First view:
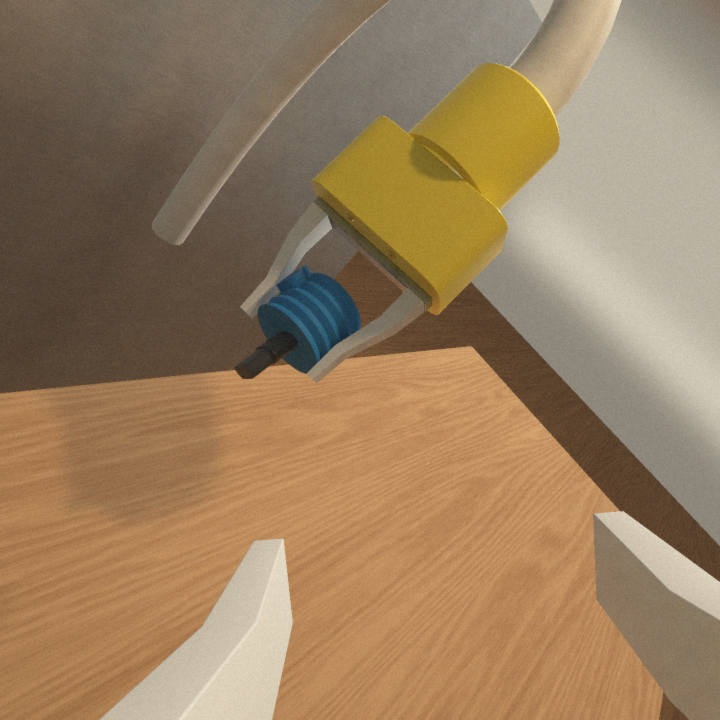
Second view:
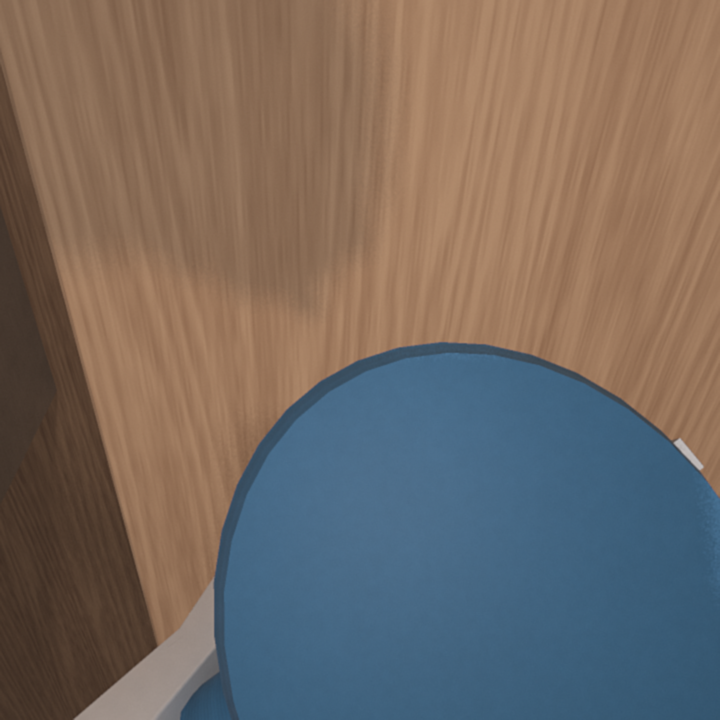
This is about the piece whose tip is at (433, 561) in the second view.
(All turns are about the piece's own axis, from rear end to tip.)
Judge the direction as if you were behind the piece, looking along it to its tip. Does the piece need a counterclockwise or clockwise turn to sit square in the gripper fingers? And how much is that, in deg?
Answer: Clockwise, 30°
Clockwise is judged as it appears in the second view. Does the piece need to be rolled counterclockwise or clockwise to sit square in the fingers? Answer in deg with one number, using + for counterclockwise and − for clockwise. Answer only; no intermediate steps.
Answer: -30
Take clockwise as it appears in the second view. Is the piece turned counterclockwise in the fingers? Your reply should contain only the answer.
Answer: Yes
